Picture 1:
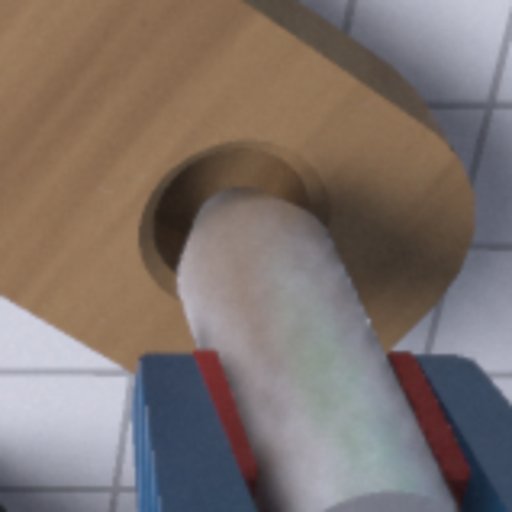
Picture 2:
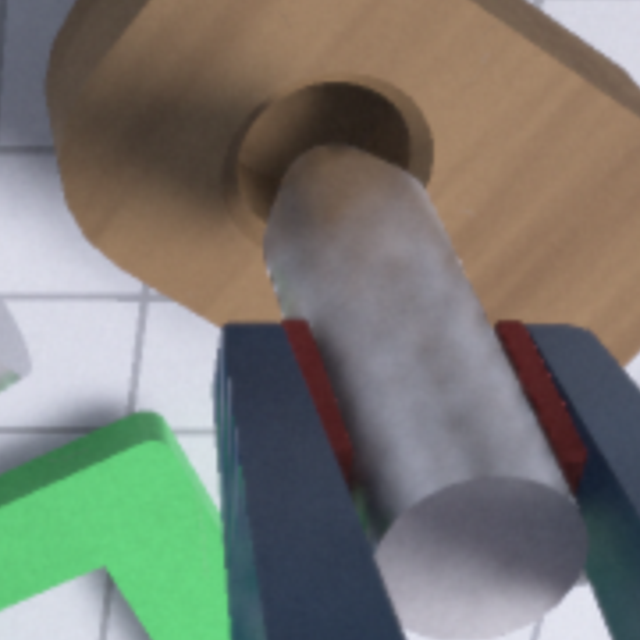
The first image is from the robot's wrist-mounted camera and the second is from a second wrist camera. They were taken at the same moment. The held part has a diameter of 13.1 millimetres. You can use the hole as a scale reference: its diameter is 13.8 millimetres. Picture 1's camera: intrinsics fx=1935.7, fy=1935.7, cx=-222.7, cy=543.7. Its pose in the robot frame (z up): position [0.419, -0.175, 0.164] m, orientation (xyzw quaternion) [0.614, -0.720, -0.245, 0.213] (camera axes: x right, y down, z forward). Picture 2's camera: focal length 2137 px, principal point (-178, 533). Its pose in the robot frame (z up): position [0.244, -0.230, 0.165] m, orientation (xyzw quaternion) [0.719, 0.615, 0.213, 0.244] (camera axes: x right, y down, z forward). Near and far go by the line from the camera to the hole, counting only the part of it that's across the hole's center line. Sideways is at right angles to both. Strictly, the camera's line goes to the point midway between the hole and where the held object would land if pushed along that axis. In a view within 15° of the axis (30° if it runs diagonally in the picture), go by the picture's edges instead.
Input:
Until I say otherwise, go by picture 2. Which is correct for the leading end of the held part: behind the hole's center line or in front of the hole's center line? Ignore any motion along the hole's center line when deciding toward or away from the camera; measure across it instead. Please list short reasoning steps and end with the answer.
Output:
Picture 2: tip at (329, 187), hole at (327, 169)
Picture 1: tip at (237, 225), hole at (233, 227)
Let g be the gap along the axis, d the offset away from picture 2's camera, and s the offset to the right in picture 2
s ≈ -0.4 mm
In picture 2 it looks 1.4 mm out along the axis: 0.51 g + 0.86 d = 1.4
In picture 1 it looks 0.0 mm out along the axis: 0.52 g - 0.85 d + 0.01 s = 0.0
Solving: g = 1.4 mm, d = 0.8 mm
Answer: Behind
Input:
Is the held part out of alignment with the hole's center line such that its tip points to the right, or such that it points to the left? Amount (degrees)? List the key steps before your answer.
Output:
Tip at (329, 187)
30 mm back along its center line: (414, 400)
If it were straight, that would be at (414, 401)
The difference has a component of 0.7 px to the right
At about 15.29 px/mm, that's 0.7 / 15.29 = 0.0 mm
Its rear end leans asin(0.0 / 30) = 0° that way
Answer: 0 degrees
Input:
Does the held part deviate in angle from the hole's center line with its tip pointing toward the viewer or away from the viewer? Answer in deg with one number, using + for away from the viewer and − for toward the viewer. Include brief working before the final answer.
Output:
If it were straight, the held part would be seen about 31° from end-on
It's seen about 31° from end-on
Its rear end leans 31 - 31 = 0°
Answer: 0
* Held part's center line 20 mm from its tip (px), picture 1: (286, 349)
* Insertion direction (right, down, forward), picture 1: [-0.01, -0.61, 0.79]
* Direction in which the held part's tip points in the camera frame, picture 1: [-0.01, -0.62, 0.79]
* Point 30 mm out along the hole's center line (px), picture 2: (412, 380)
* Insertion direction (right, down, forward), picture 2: [-0.01, -0.61, 0.79]
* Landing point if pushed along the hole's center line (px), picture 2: (325, 179)
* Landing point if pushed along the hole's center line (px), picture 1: (234, 218)
